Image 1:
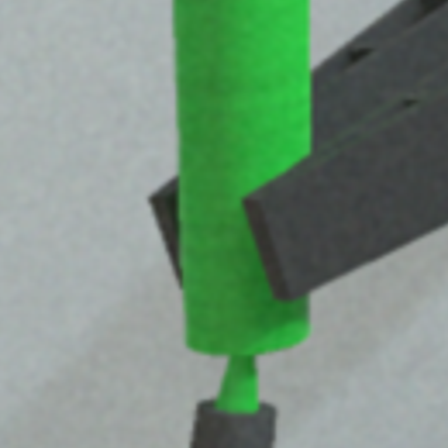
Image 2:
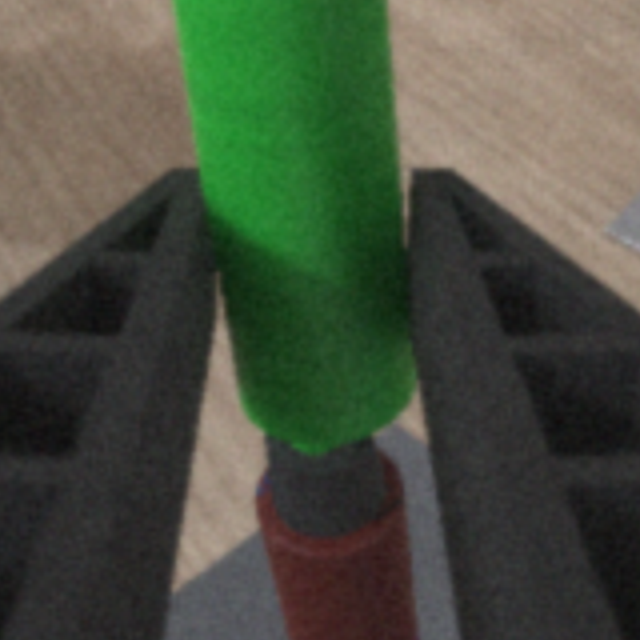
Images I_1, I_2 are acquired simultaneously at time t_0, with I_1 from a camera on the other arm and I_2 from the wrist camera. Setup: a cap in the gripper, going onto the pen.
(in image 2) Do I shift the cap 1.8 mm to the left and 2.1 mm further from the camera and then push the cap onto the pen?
No. Swing the cap's back end 9.5 degrees nearer to the camera, pivoting on its bottom. Then make that move, and push it straight on.
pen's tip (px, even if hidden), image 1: [243, 353]
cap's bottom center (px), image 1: [247, 338]
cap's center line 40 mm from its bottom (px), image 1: [241, 58]
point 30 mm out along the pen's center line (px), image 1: [269, 142]
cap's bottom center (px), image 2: [327, 386]
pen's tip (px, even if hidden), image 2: [309, 384]
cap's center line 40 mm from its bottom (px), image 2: [285, 39]
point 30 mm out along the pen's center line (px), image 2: [273, 172]
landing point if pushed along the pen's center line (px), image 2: [329, 396]
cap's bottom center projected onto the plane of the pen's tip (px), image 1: [245, 350]
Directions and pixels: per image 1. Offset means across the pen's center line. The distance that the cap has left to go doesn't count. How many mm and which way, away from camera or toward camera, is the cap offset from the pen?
2.8 mm away from the camera.
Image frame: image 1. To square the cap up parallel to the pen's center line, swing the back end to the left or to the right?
right
